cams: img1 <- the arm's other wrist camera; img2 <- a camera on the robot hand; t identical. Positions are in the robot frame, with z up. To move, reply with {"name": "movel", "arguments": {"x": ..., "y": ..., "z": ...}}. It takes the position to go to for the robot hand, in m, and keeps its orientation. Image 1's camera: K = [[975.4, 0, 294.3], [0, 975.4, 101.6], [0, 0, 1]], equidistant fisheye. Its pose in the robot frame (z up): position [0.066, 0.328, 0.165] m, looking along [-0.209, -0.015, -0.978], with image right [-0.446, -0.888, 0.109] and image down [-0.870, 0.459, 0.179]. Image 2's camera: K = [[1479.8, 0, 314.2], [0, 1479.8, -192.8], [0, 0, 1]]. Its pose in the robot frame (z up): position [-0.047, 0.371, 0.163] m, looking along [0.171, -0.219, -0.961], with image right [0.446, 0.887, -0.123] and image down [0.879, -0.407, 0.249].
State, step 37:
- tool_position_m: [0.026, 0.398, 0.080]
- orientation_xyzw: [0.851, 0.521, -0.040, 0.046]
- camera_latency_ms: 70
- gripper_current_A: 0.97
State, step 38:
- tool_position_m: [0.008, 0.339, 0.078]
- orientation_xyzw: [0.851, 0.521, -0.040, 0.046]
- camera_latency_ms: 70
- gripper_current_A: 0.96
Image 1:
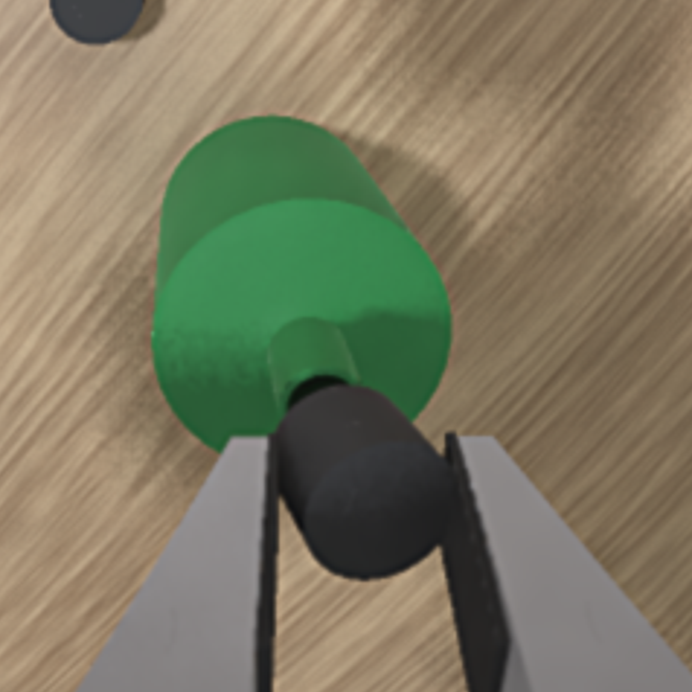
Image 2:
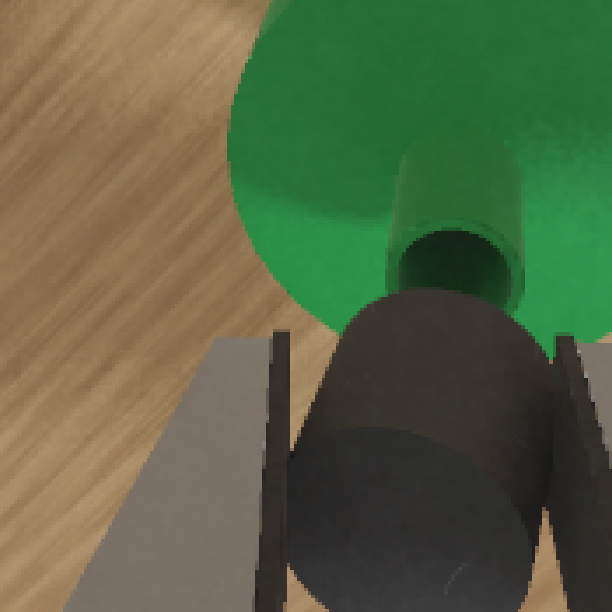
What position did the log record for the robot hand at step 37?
[0.026, 0.398, 0.080]
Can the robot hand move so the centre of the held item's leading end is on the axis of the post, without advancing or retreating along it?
{"name": "movel", "arguments": {"x": 0.007, "y": 0.339, "z": 0.078}}
